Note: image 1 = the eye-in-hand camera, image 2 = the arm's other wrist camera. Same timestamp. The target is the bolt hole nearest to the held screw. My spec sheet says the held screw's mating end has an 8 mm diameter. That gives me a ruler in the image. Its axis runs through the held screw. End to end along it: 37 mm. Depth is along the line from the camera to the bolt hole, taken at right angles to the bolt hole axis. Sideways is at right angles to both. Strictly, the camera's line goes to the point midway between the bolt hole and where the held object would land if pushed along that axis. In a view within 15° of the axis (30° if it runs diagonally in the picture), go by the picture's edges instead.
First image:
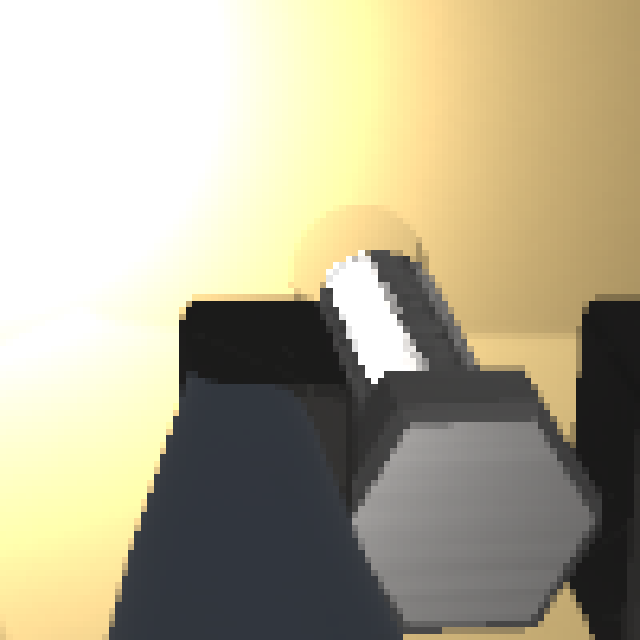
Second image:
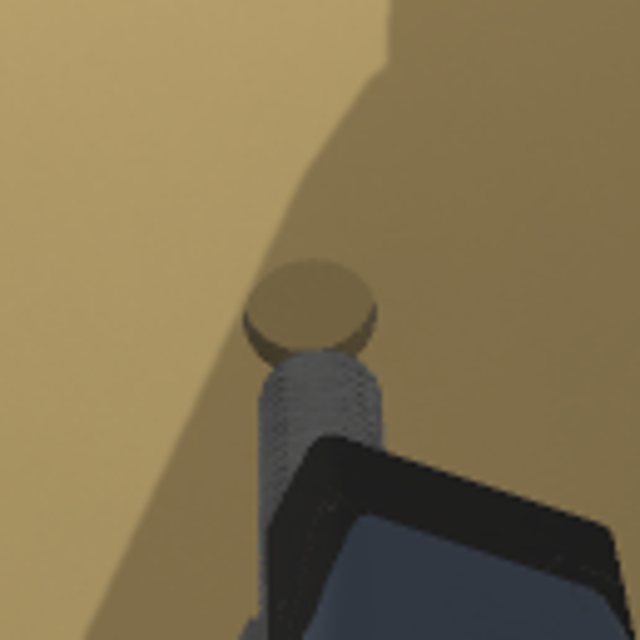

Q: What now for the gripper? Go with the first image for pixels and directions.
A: It's lined up and straight, so guide it straight in.
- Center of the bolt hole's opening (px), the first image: (358, 268)
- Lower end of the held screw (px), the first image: (377, 308)
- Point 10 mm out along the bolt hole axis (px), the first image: (377, 313)
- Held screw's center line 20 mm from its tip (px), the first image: (423, 414)
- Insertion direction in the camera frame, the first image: [0.00, -0.30, 0.95]
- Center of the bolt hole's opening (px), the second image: (309, 318)
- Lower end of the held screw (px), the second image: (319, 398)
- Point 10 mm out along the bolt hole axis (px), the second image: (313, 396)
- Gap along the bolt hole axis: 10.1 mm
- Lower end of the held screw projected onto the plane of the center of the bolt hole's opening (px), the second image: (315, 320)
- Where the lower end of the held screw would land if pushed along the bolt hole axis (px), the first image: (358, 262)
